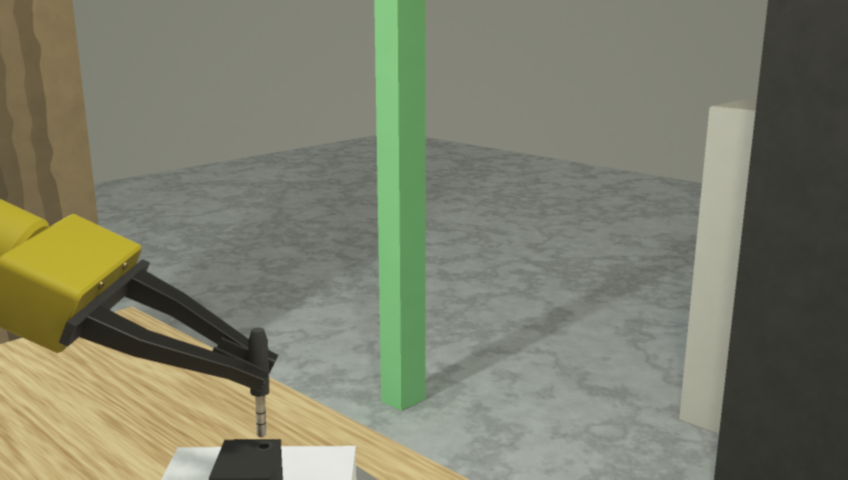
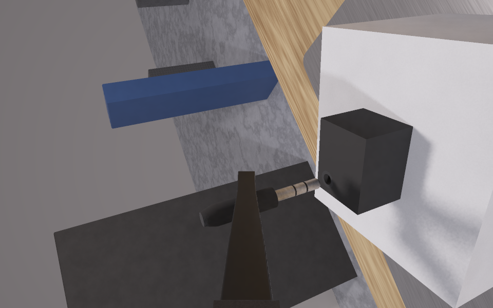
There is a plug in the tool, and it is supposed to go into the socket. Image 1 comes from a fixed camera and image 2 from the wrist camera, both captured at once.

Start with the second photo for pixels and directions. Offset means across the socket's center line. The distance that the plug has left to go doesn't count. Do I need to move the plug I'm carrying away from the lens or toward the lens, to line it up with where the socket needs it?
I need to move it away from the lens.
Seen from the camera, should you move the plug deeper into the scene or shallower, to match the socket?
Deeper
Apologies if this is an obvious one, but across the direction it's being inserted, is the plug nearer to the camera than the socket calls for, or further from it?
nearer
